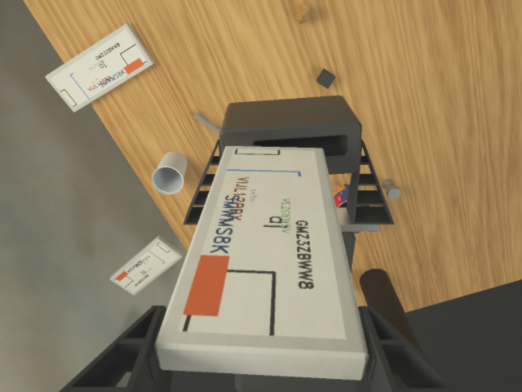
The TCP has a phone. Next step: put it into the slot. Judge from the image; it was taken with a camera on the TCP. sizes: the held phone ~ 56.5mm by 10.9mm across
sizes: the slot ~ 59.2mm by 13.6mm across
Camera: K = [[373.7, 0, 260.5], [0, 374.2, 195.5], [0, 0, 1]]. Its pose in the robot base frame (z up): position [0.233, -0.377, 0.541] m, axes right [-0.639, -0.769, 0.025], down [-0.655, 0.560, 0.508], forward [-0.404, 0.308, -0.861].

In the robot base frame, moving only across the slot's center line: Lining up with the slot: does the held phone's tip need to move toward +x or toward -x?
-x
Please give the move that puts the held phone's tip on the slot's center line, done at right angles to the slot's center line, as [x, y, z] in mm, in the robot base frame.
[-13.7, -11.0, 0.5]
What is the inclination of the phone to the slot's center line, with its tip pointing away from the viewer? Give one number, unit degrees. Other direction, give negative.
0.8
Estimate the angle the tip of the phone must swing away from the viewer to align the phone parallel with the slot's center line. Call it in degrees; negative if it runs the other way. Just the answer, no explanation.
-0.8
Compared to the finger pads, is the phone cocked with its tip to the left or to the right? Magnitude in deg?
3.0 degrees right
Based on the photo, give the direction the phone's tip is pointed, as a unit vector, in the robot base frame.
[-0.06, -0.06, -1.00]
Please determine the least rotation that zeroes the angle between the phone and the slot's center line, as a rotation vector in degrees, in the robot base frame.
[2, -2, 0]
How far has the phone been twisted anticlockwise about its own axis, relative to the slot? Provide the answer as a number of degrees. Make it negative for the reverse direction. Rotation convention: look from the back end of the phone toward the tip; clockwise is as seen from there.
-4.1
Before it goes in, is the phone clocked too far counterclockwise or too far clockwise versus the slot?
clockwise
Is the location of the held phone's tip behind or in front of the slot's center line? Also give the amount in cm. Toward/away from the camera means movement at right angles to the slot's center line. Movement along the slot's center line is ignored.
0.63 cm in front
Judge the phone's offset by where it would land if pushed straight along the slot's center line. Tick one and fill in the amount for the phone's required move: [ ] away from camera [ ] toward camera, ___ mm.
Away from camera, 6.3 mm
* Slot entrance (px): [300, 148]
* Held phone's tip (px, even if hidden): [273, 155]
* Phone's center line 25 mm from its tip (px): [272, 174]
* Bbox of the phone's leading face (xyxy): [227, 147, 321, 163]
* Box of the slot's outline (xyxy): [252, 135, 348, 161]
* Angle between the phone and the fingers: 3.0 degrees
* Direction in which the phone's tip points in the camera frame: [0.06, -0.50, 0.86]
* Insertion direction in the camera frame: [0.00, -0.51, 0.86]
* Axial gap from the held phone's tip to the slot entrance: 1.75 cm
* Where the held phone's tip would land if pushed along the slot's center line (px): [273, 143]
